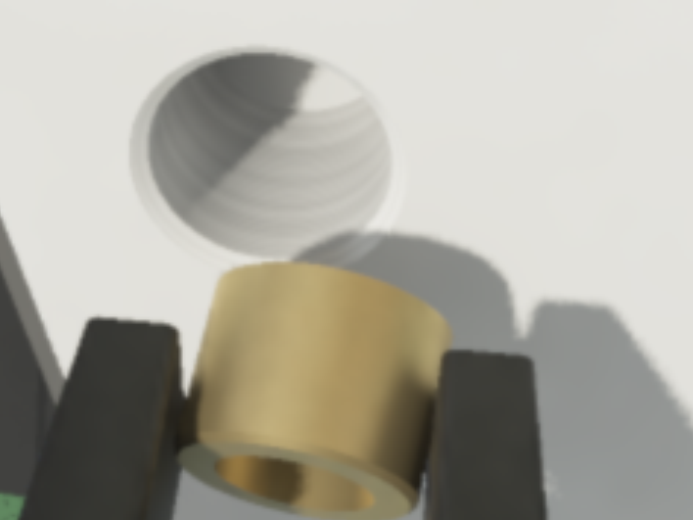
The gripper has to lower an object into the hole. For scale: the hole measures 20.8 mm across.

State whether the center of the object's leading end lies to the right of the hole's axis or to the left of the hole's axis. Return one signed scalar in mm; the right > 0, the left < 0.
7.3
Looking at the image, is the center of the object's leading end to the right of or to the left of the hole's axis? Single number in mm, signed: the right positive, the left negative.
7.3
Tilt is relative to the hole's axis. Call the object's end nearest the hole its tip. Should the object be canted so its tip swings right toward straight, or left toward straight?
Left
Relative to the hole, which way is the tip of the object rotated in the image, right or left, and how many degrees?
Right, 4.4 degrees
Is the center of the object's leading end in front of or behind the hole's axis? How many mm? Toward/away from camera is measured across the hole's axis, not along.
behind, 6.2 mm
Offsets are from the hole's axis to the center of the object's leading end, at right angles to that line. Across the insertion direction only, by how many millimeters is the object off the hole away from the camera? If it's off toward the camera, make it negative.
+6.2 mm
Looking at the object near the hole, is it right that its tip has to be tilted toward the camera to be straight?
No
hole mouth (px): (268, 169)
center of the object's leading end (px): (334, 316)
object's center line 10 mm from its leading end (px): (307, 429)
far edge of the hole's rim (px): (254, 266)
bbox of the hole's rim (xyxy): [145, 61, 391, 268]
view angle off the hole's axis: 34.3°
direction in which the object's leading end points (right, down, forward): [0.19, -0.92, 0.35]
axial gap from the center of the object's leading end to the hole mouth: 10.3 mm
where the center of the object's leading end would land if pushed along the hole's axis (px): (343, 242)
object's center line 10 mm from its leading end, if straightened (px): (323, 396)
